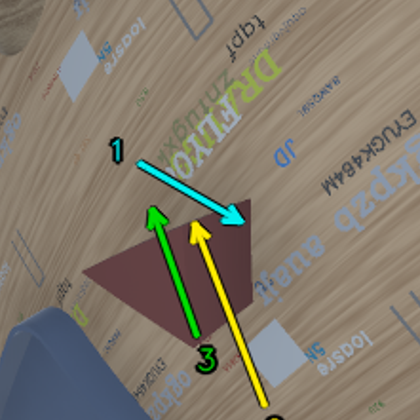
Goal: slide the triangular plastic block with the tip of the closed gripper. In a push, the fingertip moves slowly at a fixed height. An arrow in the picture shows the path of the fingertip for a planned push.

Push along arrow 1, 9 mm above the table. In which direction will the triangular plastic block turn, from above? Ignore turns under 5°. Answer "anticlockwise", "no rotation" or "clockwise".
clockwise
